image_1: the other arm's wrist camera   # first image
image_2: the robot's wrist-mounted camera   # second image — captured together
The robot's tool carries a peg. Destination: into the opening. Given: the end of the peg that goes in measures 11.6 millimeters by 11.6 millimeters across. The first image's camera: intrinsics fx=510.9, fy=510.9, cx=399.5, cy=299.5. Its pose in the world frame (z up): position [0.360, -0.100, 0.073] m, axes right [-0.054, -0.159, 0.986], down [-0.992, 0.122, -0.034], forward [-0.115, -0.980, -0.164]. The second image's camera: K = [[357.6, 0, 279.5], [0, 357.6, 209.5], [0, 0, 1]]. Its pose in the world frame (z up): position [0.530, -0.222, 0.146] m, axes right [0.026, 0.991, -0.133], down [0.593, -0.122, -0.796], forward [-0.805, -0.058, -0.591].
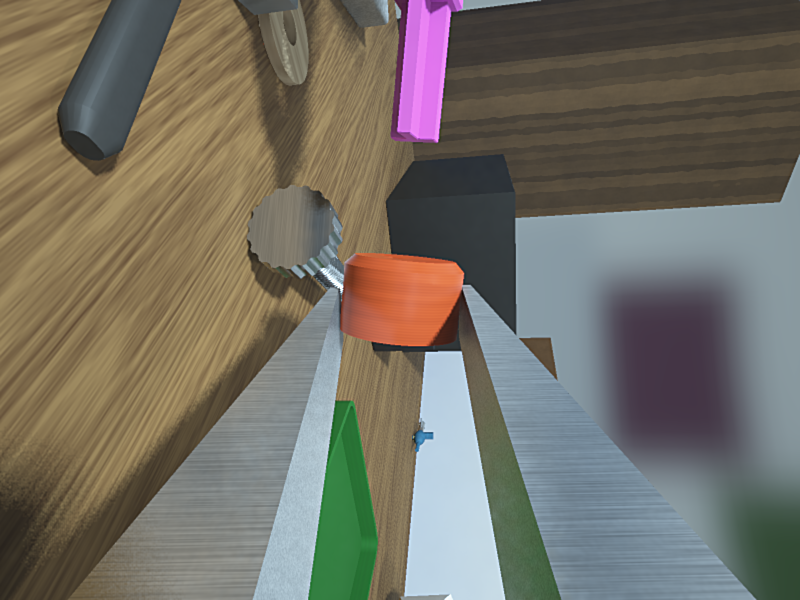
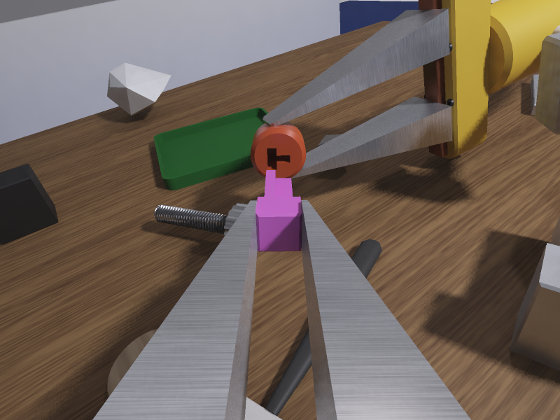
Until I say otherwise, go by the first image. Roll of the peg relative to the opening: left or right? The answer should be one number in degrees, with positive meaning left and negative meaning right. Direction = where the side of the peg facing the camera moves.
0.0
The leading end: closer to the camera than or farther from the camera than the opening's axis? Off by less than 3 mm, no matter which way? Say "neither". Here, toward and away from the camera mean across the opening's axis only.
neither
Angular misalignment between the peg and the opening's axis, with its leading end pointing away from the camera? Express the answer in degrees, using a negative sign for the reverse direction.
0.0
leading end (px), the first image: (410, 137)
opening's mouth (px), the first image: (399, 257)
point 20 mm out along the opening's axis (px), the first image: (406, 178)
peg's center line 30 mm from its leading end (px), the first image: (421, 10)
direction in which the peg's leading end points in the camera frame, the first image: [-0.09, 0.99, 0.14]
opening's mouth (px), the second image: (278, 159)
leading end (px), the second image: (278, 181)
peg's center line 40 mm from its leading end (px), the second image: (279, 223)
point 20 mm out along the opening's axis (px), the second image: (278, 173)
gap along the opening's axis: 30 mm
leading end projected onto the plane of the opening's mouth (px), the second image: (278, 159)
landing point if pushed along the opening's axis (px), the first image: (399, 257)
